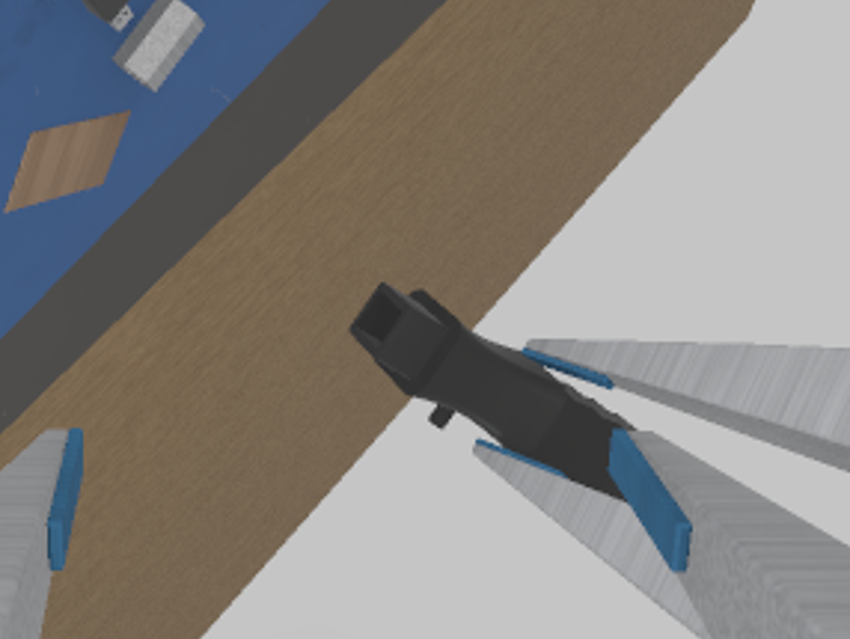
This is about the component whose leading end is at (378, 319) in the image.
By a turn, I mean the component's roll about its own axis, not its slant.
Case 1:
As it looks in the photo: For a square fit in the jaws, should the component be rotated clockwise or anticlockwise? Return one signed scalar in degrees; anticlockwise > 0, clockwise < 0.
18
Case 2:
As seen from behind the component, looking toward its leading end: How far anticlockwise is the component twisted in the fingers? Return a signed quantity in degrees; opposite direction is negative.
18
